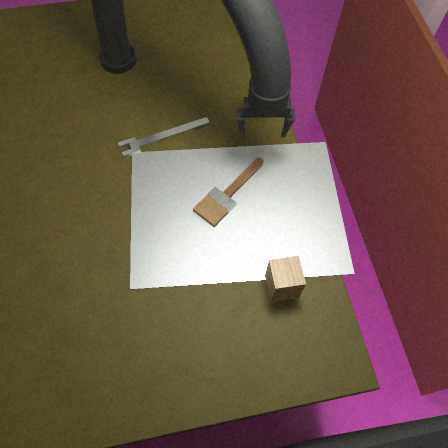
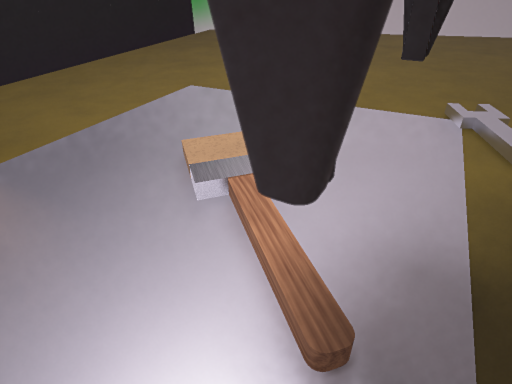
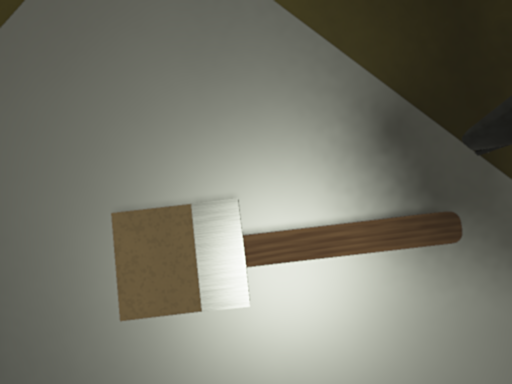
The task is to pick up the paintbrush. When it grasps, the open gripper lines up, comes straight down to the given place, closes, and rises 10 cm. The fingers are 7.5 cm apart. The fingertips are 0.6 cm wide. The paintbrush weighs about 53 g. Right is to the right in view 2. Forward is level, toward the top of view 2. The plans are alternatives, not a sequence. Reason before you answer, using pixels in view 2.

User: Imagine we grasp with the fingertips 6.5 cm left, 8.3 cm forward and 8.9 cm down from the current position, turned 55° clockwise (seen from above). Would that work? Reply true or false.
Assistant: Open fingertips: (125, 212) and (255, 206)
Their height above the table: 0.7 cm
Way in: a finger hits the paintbrush at (256, 201).
Answer: false

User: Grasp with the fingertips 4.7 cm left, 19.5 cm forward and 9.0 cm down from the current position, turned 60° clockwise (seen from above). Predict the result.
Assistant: Open fingertips: (191, 133) and (276, 132)
Their height above the table: 0.6 cm
Way in: clear.
Between the pads: nothing. They close 0.5 cm to the side of it.
Answer: The fingers miss it, and close on air.

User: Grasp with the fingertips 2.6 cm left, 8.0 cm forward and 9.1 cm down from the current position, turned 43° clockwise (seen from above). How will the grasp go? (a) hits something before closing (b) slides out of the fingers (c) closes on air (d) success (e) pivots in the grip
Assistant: Open fingertips: (192, 225) and (318, 201)
Their height above the table: 0.5 cm
Way in: clear.
The fingers overlap it by 0.7 cm from their tips.
Width at the pads: 1.7 cm
Once gripped, the pads press on it head-on.
Weight: about 53 g
Center of mass: (241, 184), 3.2 cm horizontally from the middle of where it's gripped
The pads can hold that.
Answer: d

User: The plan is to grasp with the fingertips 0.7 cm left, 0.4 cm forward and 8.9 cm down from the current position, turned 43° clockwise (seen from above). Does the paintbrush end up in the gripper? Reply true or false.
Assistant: Open fingertips: (211, 360) and (399, 307)
Their height above the table: 0.7 cm
Way in: clear.
The fingers overlap it by 0.5 cm from their tips.
Width at the pads: 1.7 cm
Once gripped, the pads press on it head-on.
Weight: about 53 g
Center of mass: (241, 184), 11.0 cm horizontally from the middle of where it's gripped
The pads can hold that.
Answer: true

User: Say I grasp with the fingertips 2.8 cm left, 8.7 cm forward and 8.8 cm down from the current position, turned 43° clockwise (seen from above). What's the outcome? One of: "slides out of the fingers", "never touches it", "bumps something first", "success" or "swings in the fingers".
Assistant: Open fingertips: (191, 213) and (314, 191)
Their height above the table: 0.8 cm
Way in: clear.
The fingers overlap it by 0.4 cm from their tips.
Width at the pads: 1.7 cm
Once gripped, the pads press on it head-on.
Weight: about 53 g
Center of mass: (241, 184), 2.4 cm horizontally from the middle of where it's gripped
The pads can hold that.
Answer: success
